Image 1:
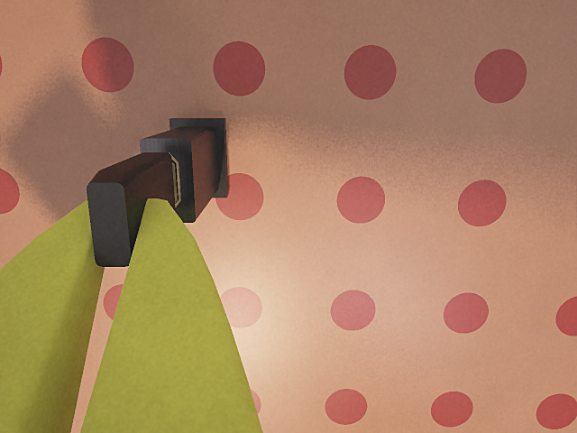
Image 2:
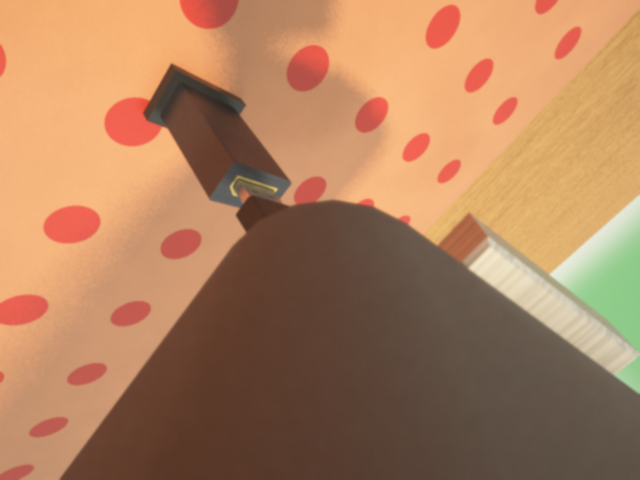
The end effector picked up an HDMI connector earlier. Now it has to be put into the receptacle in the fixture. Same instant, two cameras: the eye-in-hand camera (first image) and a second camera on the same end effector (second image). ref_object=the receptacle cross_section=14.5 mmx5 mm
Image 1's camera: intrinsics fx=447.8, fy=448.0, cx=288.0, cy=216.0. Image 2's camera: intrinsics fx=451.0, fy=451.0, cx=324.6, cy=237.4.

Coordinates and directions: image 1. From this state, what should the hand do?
It's lined up and straight, so guide it straight in.
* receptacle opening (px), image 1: [168, 181]
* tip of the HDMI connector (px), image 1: [168, 182]
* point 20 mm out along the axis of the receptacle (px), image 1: [145, 198]
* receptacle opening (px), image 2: [252, 190]
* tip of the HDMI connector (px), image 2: [252, 190]
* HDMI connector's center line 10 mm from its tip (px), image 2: [267, 213]
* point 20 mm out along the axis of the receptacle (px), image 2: [284, 237]
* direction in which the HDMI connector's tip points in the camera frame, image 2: [-0.51, -0.68, 0.53]
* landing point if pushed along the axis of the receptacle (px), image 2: [252, 190]
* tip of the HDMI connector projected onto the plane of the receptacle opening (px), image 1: [168, 182]
